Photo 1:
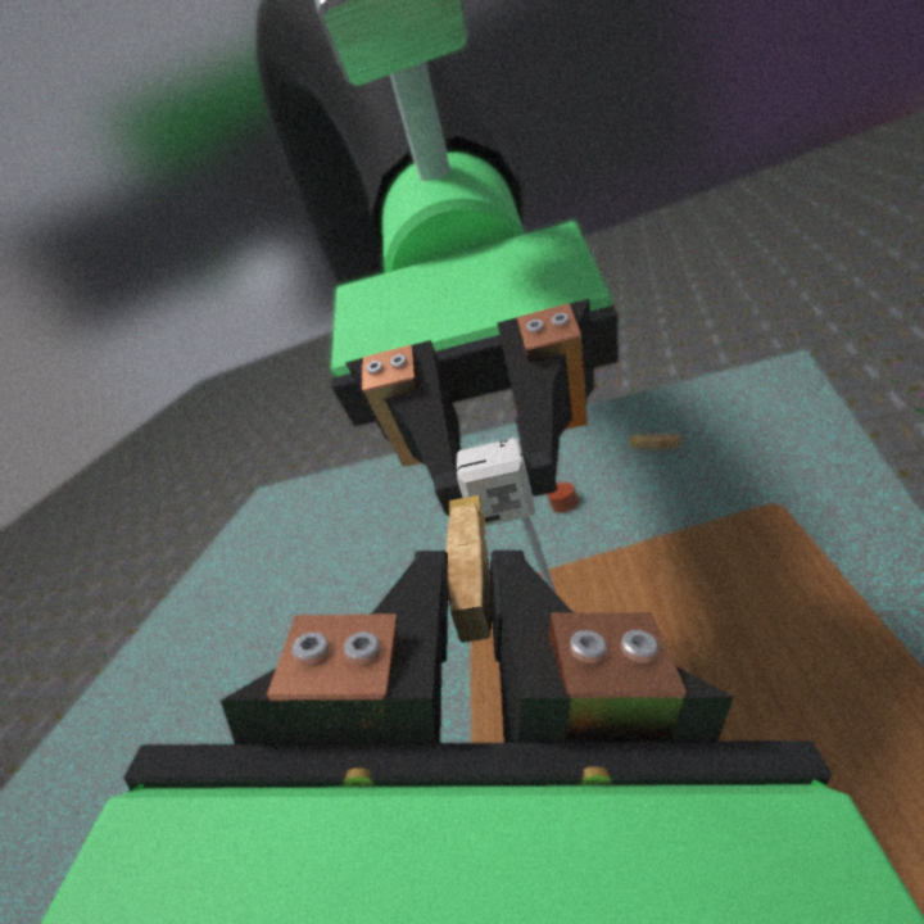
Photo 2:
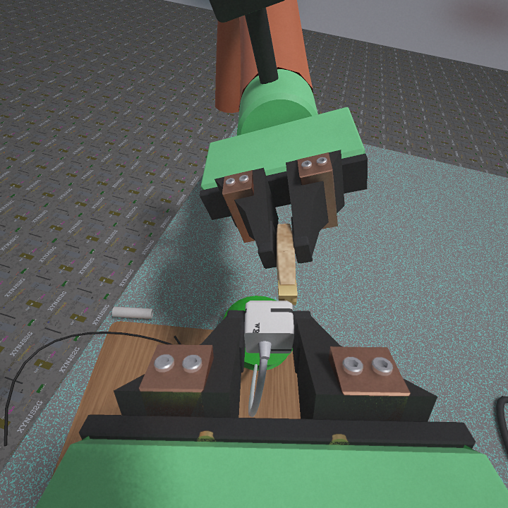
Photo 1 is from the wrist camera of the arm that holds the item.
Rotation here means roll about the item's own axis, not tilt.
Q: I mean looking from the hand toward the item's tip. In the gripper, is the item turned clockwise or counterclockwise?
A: Counterclockwise
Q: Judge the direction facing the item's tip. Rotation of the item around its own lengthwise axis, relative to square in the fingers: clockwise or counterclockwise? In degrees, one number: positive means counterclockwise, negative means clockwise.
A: -13
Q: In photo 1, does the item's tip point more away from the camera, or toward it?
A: Away
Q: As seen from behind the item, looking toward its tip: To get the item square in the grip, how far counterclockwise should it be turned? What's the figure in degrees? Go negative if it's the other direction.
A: -13
